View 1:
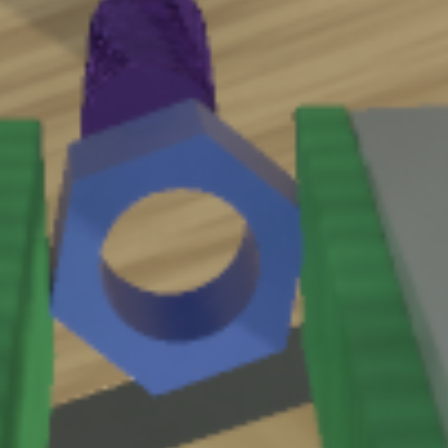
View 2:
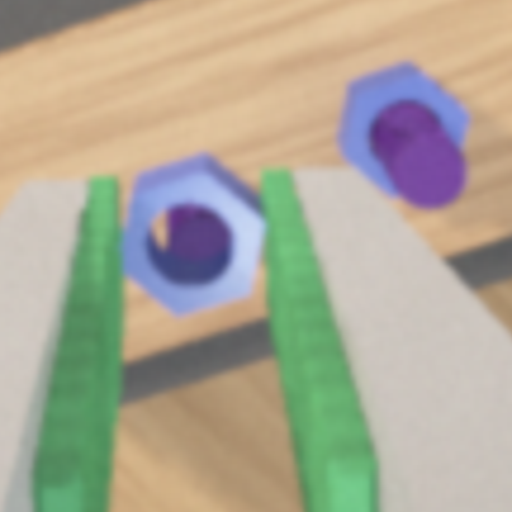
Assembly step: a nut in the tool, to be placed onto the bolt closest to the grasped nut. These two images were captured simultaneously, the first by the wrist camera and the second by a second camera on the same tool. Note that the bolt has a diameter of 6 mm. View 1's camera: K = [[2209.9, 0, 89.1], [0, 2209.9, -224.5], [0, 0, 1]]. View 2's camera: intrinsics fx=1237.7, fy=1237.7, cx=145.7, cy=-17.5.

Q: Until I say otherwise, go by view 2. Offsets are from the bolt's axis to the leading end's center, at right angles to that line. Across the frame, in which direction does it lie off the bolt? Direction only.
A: left
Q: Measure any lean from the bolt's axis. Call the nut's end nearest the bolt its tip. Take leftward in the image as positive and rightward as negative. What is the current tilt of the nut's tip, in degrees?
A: -4°
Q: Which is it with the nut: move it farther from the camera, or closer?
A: Move it farther from the camera, 3.4 mm.
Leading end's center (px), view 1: (169, 220)
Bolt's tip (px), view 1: (149, 128)
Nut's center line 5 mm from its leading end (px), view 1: (179, 265)
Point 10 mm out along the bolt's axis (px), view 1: (151, 210)
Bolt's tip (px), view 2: (203, 250)
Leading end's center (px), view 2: (193, 219)
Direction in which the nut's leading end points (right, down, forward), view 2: [0.08, -0.17, 0.98]
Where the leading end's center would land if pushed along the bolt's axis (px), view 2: (193, 209)
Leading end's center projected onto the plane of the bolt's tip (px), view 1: (168, 203)
